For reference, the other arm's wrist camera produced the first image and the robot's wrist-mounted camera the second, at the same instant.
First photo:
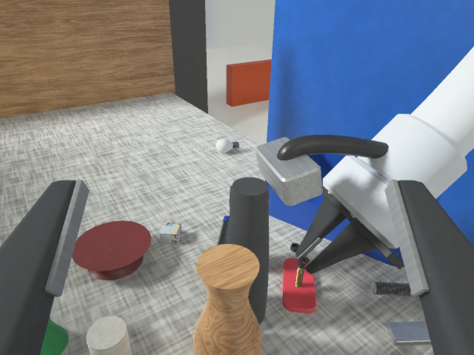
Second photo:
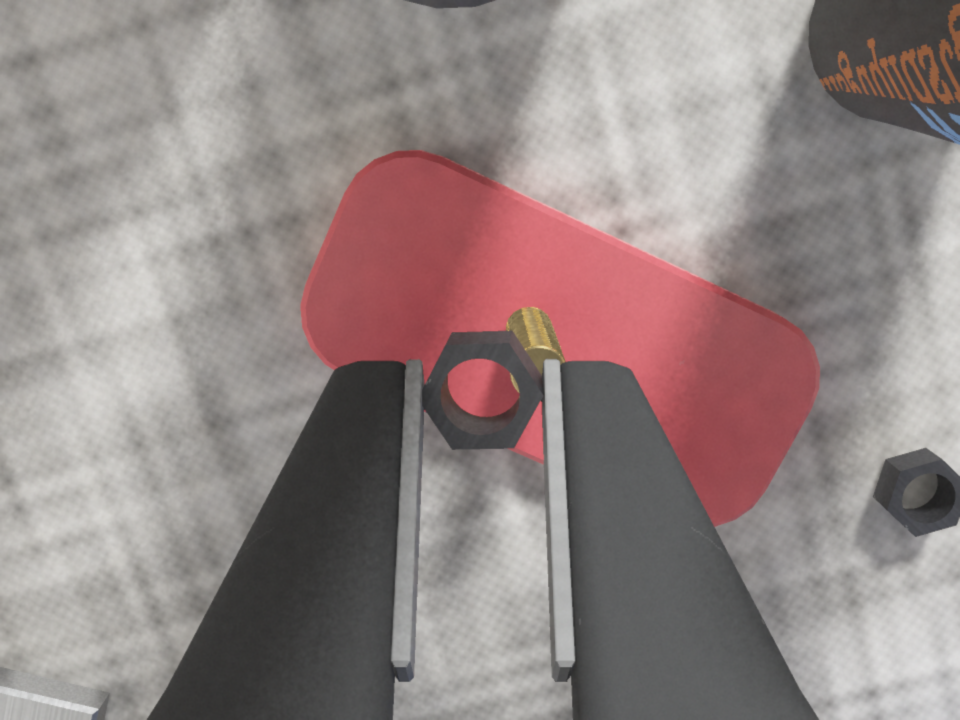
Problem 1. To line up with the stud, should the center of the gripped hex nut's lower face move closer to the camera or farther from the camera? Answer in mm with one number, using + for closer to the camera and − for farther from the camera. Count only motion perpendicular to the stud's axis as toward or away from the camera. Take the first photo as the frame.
-5

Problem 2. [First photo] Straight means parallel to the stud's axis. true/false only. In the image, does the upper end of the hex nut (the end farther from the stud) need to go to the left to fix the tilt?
true

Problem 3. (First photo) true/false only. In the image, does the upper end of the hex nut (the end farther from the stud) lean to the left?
false

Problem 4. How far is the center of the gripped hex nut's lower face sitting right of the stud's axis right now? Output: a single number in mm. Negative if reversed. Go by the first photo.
2

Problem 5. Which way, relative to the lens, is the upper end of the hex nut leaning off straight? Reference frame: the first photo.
Toward the lens

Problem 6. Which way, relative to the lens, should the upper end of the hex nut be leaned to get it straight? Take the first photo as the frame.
Away from the lens
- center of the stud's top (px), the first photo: [301, 267]
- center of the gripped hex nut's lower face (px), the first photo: [303, 264]
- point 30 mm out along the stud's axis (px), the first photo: [304, 242]
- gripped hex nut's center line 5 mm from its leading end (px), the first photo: [304, 260]
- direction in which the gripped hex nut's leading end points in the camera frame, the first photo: [-0.07, 0.83, 0.55]
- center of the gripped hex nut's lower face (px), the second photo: [485, 381]
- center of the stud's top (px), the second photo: [539, 373]
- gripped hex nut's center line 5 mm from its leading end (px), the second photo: [480, 397]
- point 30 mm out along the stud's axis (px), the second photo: [563, 475]
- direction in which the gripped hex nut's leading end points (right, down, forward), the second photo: [0.09, -0.25, 0.96]
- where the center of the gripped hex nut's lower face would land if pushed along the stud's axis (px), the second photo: [484, 359]
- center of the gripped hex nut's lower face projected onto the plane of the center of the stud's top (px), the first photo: [302, 272]

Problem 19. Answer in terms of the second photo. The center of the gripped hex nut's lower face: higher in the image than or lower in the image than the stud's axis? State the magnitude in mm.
higher, 2 mm

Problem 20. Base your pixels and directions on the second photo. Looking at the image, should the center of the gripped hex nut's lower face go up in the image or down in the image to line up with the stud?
down
